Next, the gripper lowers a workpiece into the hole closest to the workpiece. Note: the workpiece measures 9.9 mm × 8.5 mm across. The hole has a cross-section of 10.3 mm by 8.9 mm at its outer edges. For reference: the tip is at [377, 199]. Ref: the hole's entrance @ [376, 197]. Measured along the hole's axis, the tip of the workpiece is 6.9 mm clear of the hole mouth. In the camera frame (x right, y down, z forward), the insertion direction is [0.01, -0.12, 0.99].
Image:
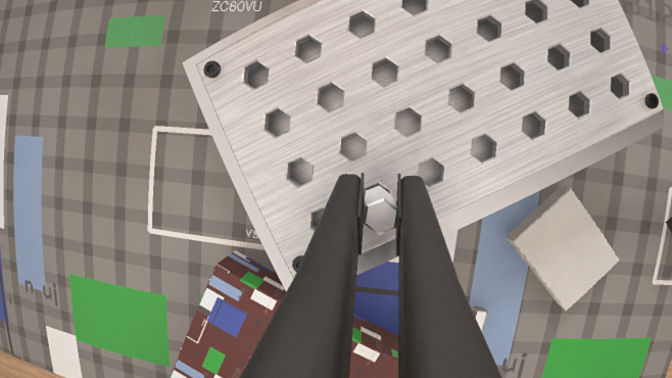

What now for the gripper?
Turn the workpiece 4° anticlockwise, as seen from its tail end. Then slide it straight in.
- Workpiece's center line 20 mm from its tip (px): [379, 209]
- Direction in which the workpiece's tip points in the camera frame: [-0.02, -0.14, 0.99]
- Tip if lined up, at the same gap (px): [376, 199]
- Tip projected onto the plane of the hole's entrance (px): [377, 197]
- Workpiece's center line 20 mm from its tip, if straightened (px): [377, 207]
